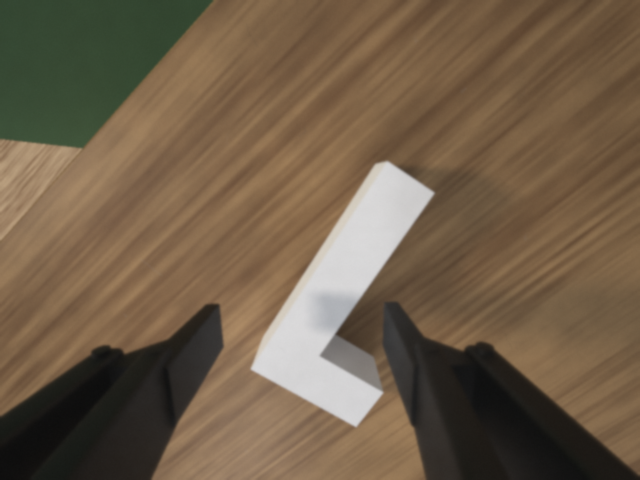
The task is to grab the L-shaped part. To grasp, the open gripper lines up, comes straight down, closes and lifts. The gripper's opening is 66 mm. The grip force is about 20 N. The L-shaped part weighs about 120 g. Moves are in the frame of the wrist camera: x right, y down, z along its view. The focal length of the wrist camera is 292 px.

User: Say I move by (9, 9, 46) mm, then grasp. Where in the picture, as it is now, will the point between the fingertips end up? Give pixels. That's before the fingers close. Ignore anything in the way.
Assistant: (323, 317)

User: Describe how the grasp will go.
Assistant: It's held firmly, and lifts cleanly.
